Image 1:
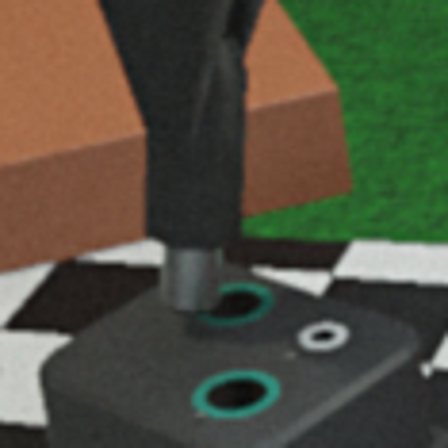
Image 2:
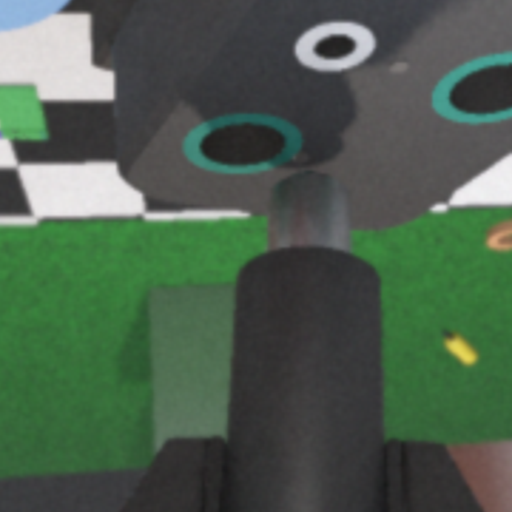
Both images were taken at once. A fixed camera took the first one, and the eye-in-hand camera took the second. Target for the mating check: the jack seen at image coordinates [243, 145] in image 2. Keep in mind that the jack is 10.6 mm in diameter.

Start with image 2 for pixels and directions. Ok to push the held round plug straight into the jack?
Not yet. Tilt the held round plug's rear end 6° to the right and 9° further from the camera, pivoting on its leading end. Shift the held round plug 7.8 mm to the left and 5.4 mm nearer to the camera. Then slide it straight in.
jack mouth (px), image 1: (233, 304)
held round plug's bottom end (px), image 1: (189, 306)
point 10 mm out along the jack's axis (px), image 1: (225, 253)
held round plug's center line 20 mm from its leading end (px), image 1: (193, 197)
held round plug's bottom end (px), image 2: (310, 188)
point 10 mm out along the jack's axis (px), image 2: (249, 219)
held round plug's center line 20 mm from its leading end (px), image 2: (307, 329)
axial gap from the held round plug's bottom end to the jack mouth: 3.9 mm
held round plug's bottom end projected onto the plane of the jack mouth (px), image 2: (307, 160)
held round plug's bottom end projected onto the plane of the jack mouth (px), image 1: (193, 327)
